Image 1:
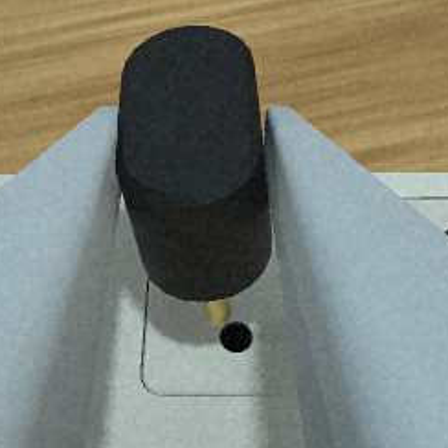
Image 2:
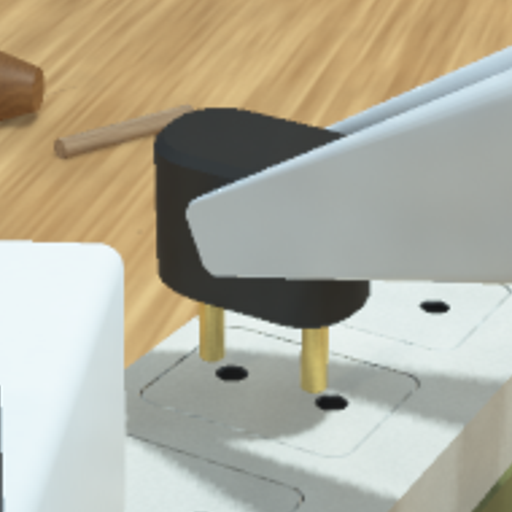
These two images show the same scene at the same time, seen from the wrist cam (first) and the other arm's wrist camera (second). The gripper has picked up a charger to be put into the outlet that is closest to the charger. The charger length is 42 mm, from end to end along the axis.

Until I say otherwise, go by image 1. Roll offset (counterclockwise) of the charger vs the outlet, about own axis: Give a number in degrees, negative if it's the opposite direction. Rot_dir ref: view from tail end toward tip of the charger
1
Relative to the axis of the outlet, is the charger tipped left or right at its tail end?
Left
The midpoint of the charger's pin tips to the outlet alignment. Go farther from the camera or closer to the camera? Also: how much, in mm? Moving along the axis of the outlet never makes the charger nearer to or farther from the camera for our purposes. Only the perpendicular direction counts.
Closer, 2 mm
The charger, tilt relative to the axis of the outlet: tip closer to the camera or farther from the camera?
Farther
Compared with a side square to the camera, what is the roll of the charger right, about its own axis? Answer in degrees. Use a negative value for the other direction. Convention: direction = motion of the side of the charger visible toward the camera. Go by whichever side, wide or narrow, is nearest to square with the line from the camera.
-8
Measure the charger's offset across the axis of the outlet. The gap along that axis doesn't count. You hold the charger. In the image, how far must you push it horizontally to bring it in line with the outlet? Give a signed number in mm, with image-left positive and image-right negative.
-3 mm
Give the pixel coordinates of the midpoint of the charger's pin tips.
(217, 264)
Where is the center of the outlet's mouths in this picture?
(235, 286)
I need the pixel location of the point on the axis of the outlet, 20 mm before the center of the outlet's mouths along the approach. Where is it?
(234, 216)
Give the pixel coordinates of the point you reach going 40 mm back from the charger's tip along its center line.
(188, 111)
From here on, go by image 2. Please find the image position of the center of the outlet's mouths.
(281, 387)
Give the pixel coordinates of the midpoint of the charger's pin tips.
(262, 372)
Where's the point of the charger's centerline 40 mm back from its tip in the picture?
(263, 156)
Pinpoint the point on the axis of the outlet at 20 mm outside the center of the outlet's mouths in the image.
(284, 280)
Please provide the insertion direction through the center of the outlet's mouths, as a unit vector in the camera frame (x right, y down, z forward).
[-0.03, 0.91, 0.40]
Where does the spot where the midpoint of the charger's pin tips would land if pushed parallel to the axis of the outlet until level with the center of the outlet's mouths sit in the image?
(261, 392)
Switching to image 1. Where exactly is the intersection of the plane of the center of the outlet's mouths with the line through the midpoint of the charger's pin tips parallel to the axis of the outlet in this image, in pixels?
(218, 277)
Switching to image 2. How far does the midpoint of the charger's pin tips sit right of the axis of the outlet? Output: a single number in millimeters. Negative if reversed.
-3
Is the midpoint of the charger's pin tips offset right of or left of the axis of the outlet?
Left
